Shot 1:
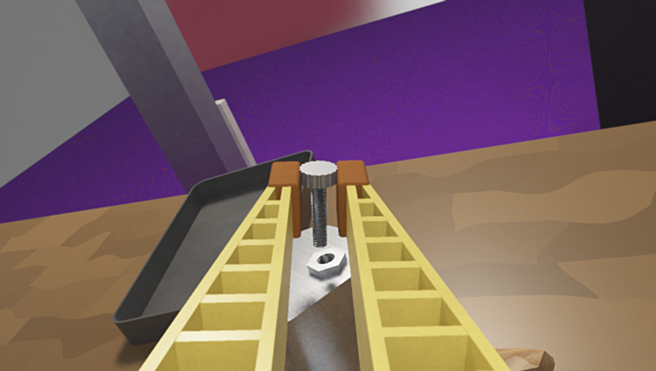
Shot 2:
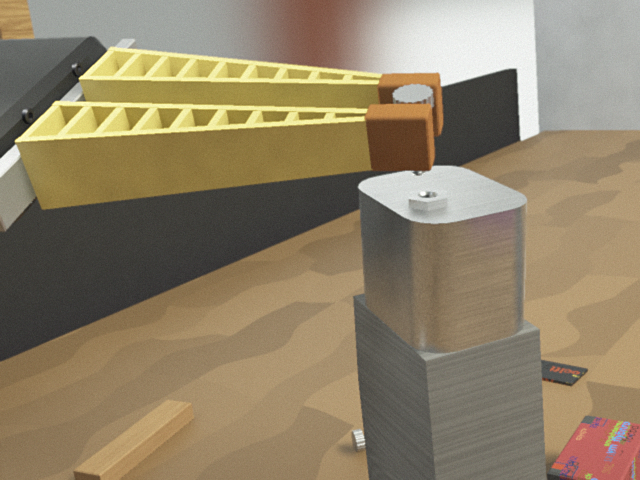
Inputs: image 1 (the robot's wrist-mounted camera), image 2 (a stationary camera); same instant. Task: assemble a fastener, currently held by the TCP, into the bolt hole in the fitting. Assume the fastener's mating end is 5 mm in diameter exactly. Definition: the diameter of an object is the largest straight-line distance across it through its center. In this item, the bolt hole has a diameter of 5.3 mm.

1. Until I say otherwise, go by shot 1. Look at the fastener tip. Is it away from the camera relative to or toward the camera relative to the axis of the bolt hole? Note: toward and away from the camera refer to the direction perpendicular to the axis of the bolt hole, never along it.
toward
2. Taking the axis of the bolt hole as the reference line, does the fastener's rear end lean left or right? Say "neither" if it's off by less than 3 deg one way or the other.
right
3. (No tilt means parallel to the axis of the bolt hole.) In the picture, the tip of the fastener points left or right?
left
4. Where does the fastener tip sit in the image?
[319, 244]
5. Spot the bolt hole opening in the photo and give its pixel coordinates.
[325, 258]
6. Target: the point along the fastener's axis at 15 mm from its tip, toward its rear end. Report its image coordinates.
[319, 204]
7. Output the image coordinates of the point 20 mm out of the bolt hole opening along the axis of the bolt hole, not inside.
[309, 208]
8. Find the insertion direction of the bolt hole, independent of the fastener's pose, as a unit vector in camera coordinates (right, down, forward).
[0.27, 0.87, 0.40]
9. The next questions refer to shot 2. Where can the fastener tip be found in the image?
[418, 172]
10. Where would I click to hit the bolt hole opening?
[427, 194]
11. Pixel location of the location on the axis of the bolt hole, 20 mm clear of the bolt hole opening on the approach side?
[426, 133]
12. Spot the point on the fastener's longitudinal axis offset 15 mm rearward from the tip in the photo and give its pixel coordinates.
[415, 130]
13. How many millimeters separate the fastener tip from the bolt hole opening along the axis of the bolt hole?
7.5 mm
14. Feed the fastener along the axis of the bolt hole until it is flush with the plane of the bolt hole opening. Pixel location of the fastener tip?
[419, 194]
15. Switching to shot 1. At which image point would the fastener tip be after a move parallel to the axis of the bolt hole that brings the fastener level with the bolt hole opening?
[326, 262]
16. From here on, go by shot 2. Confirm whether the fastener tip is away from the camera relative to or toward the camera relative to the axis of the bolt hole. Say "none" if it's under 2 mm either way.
none
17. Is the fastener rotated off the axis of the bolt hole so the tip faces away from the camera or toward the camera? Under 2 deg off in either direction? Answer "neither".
away
